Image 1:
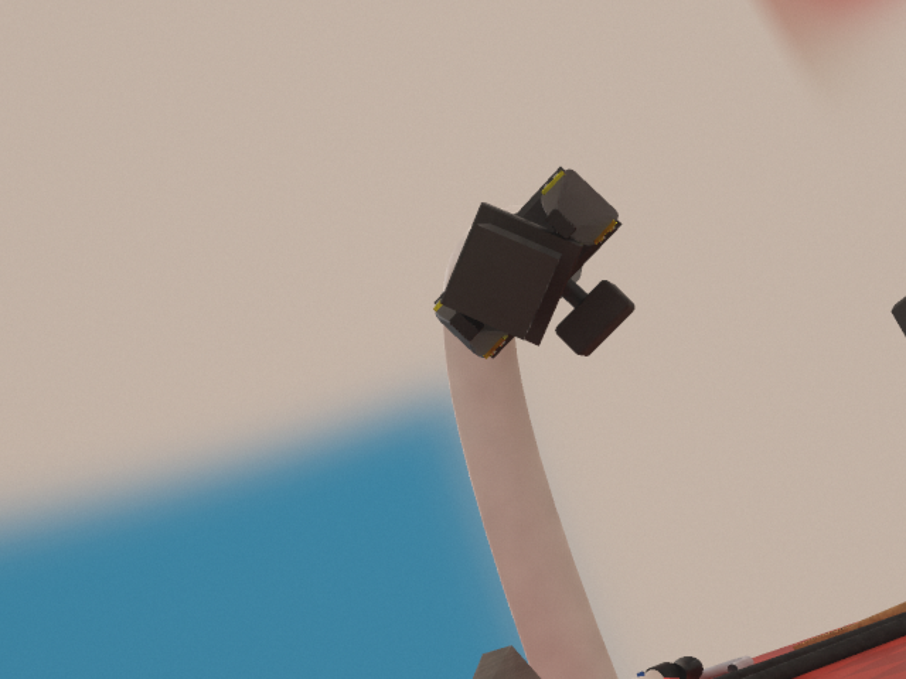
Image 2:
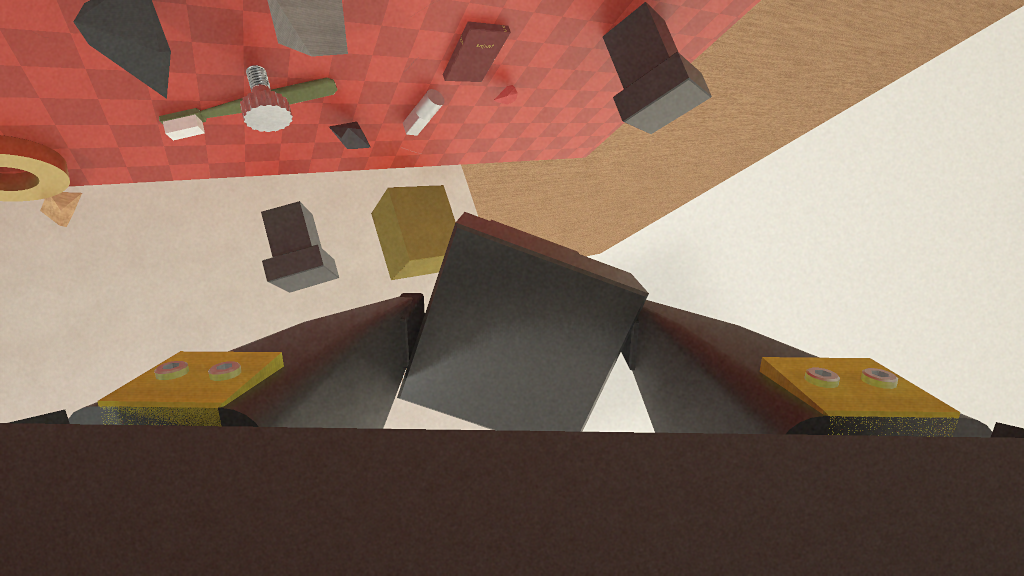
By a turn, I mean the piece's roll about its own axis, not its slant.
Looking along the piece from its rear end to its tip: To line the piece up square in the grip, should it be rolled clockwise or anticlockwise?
Anticlockwise
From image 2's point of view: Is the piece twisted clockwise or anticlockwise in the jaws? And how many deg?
20° clockwise
